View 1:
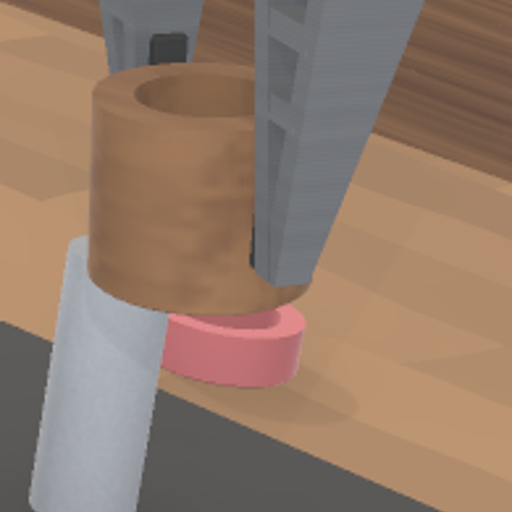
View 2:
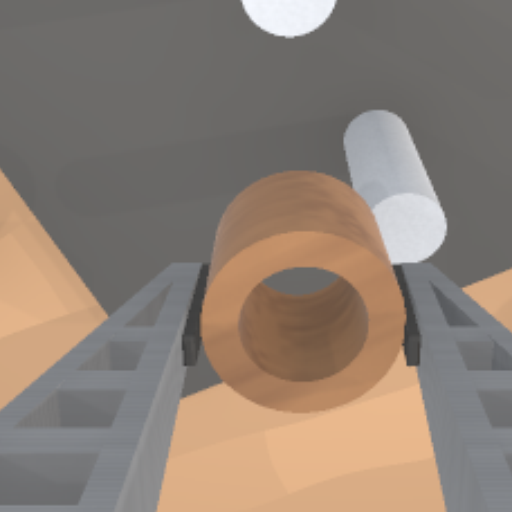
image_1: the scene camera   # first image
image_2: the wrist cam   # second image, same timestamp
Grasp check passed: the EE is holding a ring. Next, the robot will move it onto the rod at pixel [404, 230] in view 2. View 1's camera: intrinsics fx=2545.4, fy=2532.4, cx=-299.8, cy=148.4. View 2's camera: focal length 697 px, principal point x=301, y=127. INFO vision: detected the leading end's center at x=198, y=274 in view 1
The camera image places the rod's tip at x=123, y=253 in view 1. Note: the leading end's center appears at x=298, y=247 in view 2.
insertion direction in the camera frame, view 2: [-0.03, -0.40, 0.92]
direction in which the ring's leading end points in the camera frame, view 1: [0.02, 0.95, 0.33]
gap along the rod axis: 0.3 cm
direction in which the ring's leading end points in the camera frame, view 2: [-0.04, -0.28, 0.96]
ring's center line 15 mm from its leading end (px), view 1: x=204, y=146
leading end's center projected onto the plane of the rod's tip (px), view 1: x=193, y=303
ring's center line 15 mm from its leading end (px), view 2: x=302, y=300
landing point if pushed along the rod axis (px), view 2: x=297, y=235

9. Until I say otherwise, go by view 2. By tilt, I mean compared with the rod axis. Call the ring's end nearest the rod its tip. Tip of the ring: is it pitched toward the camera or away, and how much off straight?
Away, 8°
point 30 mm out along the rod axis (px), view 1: x=164, y=3
